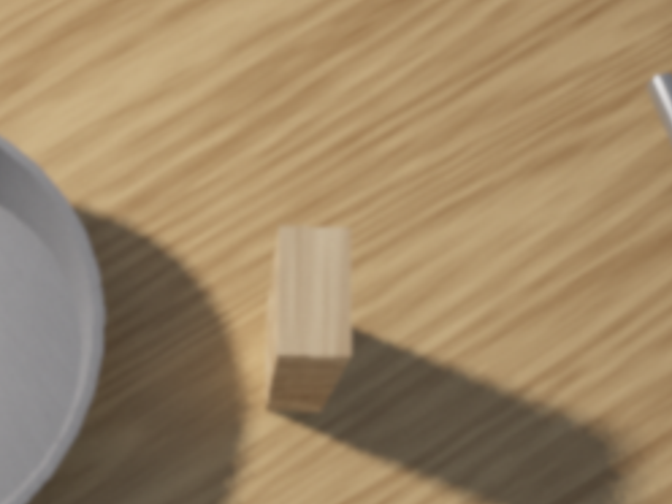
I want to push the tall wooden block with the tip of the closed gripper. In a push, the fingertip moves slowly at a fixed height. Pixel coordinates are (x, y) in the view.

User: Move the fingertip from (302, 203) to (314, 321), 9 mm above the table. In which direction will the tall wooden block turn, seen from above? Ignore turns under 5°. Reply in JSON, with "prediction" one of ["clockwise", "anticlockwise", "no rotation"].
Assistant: {"prediction": "clockwise"}
